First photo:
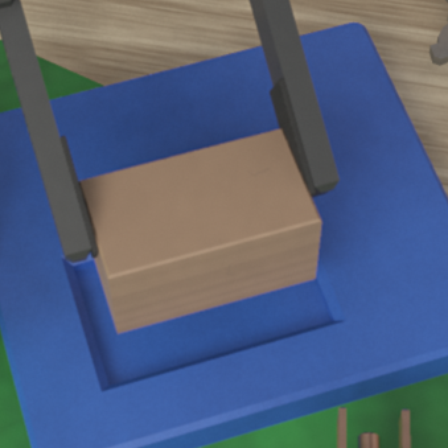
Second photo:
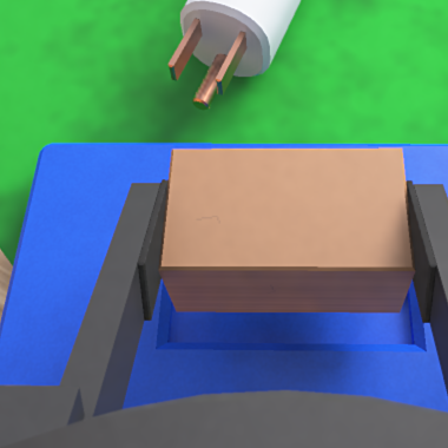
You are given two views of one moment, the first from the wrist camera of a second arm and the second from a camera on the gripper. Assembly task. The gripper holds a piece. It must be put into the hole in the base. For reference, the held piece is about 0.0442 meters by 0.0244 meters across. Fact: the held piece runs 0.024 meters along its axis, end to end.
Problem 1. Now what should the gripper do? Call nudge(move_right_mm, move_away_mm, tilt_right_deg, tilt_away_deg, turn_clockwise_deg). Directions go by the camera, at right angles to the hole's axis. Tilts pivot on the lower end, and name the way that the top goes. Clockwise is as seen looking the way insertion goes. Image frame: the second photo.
nudge(0.6, 1.2, 1, 0, 0)
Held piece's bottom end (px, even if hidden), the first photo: (200, 260)
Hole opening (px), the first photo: (201, 288)
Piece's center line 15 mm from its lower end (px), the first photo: (199, 223)
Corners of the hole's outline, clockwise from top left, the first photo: (71, 260), (287, 201), (334, 315), (108, 381)
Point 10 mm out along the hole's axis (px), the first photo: (199, 264)
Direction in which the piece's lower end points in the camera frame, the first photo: [0.00, 0.47, 0.88]
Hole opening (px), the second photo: (290, 266)
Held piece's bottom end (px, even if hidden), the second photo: (287, 255)
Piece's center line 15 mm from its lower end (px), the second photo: (286, 224)
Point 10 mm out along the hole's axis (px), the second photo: (290, 249)
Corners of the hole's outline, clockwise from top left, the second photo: (179, 200), (401, 201), (415, 341), (166, 339)
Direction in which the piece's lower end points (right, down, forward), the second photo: [0.03, 0.57, 0.82]
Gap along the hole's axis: 10 mm
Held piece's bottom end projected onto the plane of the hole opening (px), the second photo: (287, 271)
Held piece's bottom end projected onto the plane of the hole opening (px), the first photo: (202, 283)
